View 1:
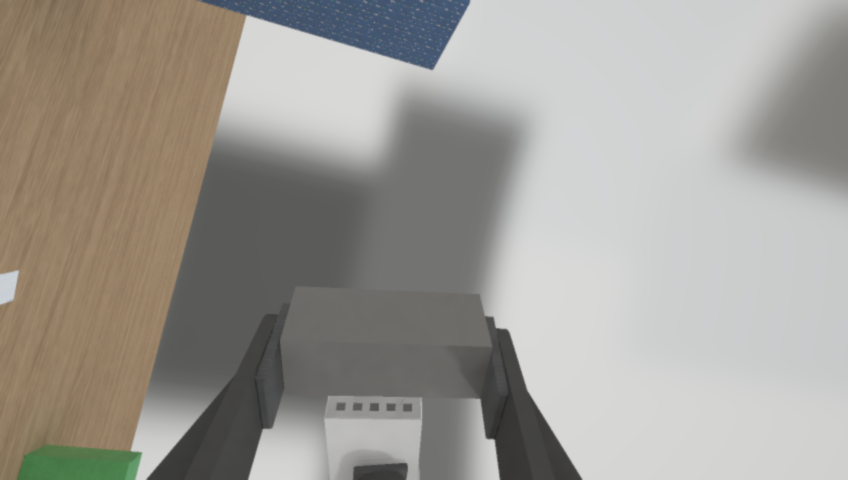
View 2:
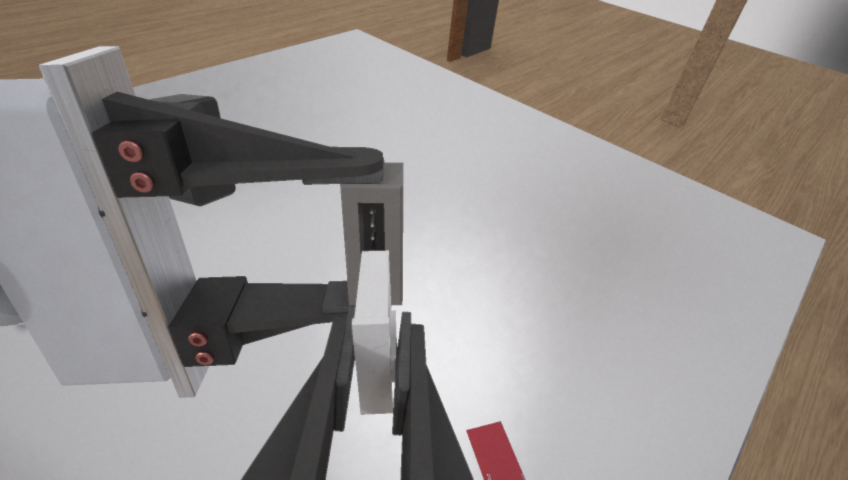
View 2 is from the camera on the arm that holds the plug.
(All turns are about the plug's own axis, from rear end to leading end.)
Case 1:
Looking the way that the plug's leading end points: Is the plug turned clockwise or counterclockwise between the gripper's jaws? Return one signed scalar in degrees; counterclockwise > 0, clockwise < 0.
7.2

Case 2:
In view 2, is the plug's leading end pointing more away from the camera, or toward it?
Away

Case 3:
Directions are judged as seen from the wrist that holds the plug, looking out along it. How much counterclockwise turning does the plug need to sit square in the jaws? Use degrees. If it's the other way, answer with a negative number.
-7.2
